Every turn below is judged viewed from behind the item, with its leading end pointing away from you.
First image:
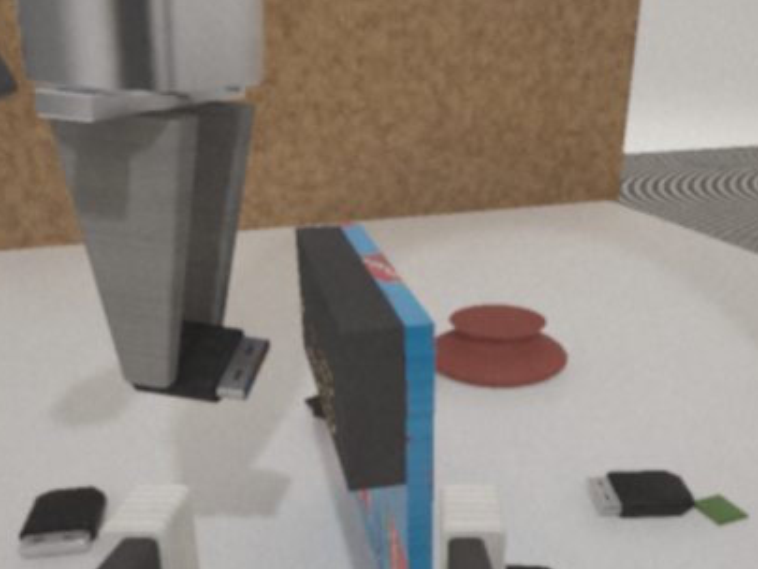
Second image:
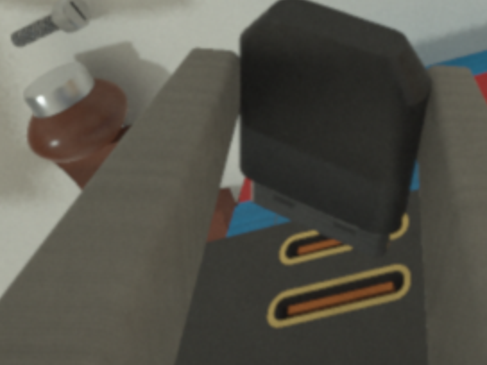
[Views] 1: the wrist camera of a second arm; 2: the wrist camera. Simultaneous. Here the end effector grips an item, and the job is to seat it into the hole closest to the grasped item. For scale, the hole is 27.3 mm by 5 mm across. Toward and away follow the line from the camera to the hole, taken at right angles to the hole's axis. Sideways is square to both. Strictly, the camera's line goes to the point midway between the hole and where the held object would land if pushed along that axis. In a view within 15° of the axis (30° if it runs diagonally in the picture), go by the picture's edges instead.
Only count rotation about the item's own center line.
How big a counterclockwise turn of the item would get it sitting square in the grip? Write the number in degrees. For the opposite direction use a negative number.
23.7
